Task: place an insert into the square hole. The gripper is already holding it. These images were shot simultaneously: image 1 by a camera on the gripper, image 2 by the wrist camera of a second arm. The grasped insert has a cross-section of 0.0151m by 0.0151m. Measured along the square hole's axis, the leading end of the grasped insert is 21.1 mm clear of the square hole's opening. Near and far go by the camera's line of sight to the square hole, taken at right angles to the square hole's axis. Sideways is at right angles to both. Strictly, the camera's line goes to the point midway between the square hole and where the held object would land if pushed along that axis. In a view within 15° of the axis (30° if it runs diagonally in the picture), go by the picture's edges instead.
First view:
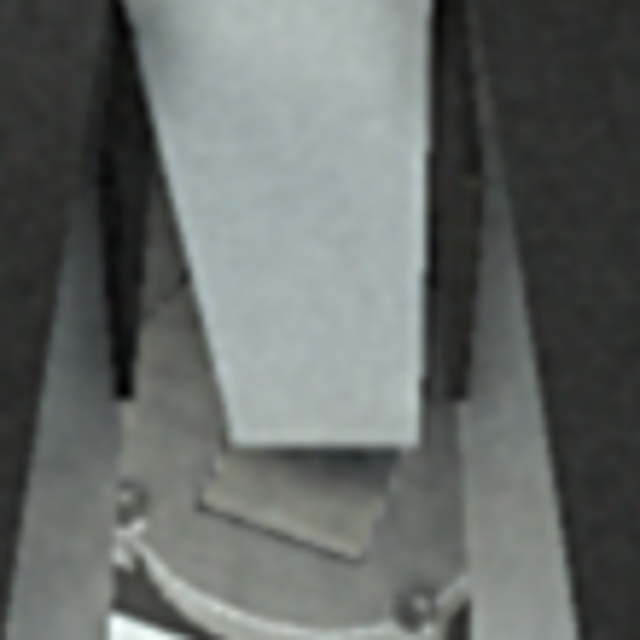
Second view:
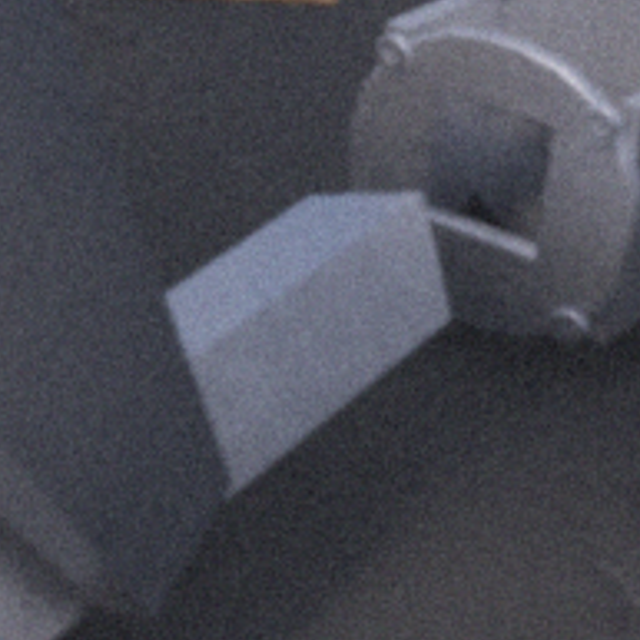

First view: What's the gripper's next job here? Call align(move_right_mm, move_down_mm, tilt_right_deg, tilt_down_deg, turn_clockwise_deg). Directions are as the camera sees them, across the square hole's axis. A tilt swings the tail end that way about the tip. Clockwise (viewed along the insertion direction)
align(-1.6, 3.8, 2, 5, 20)
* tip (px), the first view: [326, 360]
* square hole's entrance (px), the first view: [308, 455]
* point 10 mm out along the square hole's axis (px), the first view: [308, 432]
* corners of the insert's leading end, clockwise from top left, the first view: [238, 279], [414, 275], [418, 443], [235, 446]
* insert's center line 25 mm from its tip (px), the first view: [315, 249]
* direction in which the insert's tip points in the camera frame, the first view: [0.05, 0.56, 0.83]
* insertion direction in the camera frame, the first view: [0.01, 0.49, 0.87]
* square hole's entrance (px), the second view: [484, 171]
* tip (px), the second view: [380, 256]
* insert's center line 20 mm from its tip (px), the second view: [285, 326]
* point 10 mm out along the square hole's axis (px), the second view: [438, 196]
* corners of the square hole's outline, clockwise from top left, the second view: [436, 91], [551, 131], [532, 253], [420, 210]
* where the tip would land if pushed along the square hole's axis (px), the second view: [478, 202]
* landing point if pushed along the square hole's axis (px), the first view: [326, 416]
